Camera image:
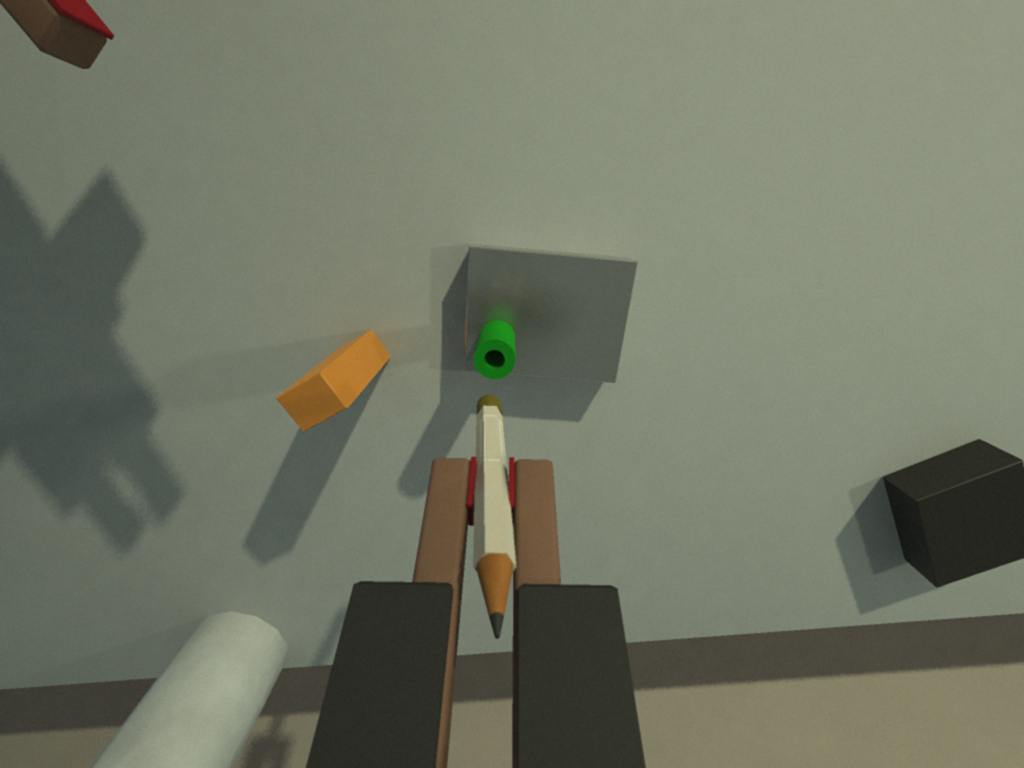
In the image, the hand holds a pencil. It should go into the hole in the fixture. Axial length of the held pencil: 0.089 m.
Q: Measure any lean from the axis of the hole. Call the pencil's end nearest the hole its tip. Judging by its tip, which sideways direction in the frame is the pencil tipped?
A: Left
